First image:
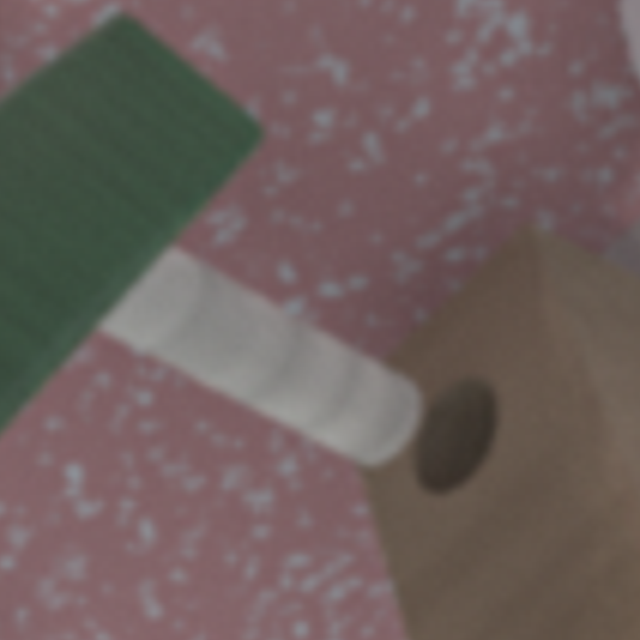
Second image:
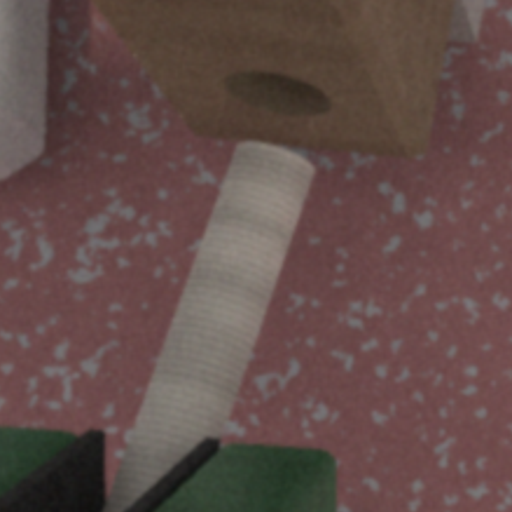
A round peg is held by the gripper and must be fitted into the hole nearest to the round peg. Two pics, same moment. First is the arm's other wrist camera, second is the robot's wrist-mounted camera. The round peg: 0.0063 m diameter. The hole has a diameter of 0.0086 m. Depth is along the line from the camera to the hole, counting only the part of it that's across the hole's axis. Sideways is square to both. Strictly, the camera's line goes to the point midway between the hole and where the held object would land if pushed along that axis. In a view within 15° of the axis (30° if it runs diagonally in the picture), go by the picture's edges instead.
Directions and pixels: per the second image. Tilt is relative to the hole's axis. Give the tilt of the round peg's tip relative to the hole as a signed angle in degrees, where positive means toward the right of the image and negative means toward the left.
+6°

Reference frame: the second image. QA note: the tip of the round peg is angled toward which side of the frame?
Right

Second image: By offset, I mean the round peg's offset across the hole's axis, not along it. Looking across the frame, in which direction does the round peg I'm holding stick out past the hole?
To the right.
